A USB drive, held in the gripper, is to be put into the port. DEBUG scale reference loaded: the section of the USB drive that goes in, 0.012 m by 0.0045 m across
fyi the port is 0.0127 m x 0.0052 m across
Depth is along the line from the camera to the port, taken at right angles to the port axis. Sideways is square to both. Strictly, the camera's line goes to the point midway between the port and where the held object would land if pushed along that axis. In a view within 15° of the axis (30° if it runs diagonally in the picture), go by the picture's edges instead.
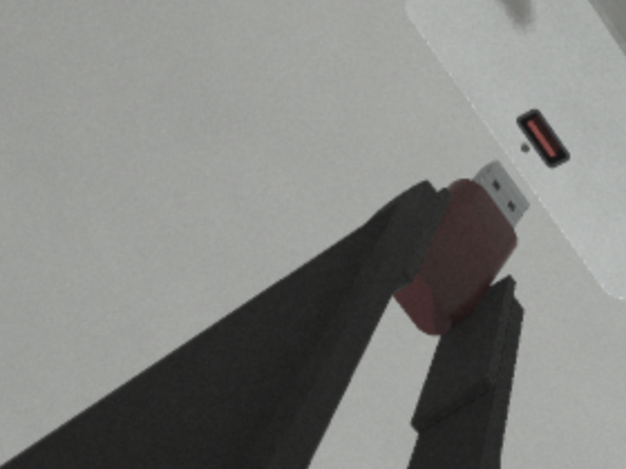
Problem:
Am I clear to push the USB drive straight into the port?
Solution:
Yes. It's lined up and straight, so guide it straight in.

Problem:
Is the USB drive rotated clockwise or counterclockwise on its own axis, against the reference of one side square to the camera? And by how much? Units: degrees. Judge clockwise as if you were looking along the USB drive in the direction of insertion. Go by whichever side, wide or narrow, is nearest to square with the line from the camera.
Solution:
20.6 degrees clockwise

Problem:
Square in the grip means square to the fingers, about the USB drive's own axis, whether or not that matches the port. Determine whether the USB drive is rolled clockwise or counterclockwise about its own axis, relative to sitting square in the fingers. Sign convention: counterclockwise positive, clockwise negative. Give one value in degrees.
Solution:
0.0

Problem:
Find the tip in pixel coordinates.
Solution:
[506, 185]

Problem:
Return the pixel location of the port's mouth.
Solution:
[543, 138]

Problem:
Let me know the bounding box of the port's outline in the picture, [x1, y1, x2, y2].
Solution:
[518, 111, 567, 165]

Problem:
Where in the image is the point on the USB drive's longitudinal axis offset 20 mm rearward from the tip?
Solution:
[465, 238]

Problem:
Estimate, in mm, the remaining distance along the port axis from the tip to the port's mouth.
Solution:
21 mm

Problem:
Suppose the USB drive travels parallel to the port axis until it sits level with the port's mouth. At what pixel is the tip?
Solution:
[543, 138]
